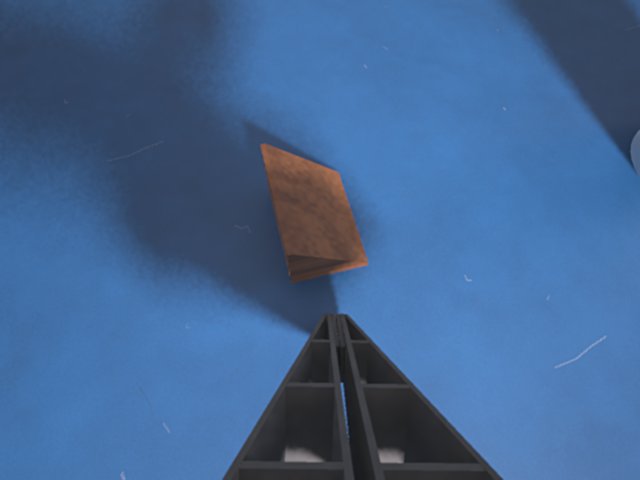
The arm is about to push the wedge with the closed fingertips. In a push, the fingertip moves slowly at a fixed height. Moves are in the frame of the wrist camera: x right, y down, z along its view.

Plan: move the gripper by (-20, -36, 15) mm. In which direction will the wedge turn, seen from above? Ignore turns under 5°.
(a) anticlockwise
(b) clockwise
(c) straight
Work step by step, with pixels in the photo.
The push goes from (334, 329) to (289, 240).
In the photo, it goes mostly up.
The center of mass is at (305, 216). Projected to the push's height, it's at (306, 223).
The push's line passes left of the center of mass.
Pushing up, left of the center of mass, turns it clockwise.
Answer: b
